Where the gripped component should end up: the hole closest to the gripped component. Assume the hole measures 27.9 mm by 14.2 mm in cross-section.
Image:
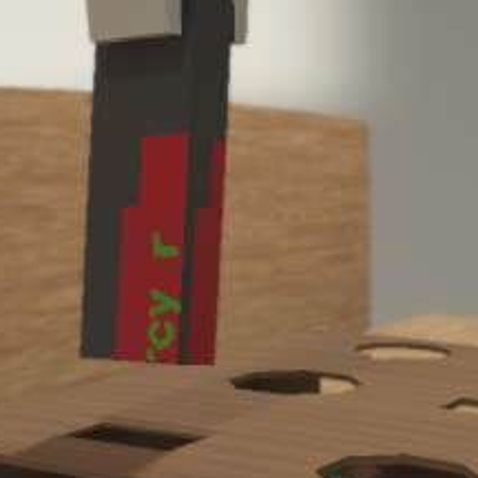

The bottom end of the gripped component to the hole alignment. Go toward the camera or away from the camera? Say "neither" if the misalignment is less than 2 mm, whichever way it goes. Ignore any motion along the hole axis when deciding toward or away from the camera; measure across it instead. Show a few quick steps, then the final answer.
Tip at (146, 361), hole at (132, 432)
Gap along the axis ≈ 13.3 mm
Pushed straight in, it lands at (148, 424)
Its miss has a component of 6.7 px away from the camera
Scale that way ≈ 1.11 px/mm
Offset = 6.7 / 1.11 = 6.0 mm
So: toward
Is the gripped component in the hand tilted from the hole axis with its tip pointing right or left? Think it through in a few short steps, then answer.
Tip at (146, 361)
50 mm back along its center line: (158, 120)
If it were straight, that would be at (134, 115)
The difference has a component of 24.6 px right
At about 5.08 px/mm, that's 24.6 / 5.08 = 4.8 mm
Its back end leans asin(4.8 / 50) = 6° that way, so its tip points left
So: left
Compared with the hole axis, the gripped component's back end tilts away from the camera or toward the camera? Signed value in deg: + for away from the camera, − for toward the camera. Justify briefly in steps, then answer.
If it were straight, the gripped component would be seen about 81° from end-on
It's seen about 89° from end-on
Its back end leans 89 - 81 = 8° away from the camera, so its tip points toward the camera
So: 8
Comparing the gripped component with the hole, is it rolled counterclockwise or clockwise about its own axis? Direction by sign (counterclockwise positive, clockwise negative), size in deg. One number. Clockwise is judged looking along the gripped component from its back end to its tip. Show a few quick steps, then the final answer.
Across its tip, its midline runs from (99, 358) to (196, 365)
Matched to the hole, that would run from (98, 358) to (197, 365)
So it's rolled about 2° clockwise
So: -2
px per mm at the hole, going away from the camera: 1.1
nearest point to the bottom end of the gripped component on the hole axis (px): (129, 367)
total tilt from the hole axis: 10°
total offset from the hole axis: 6.9 mm
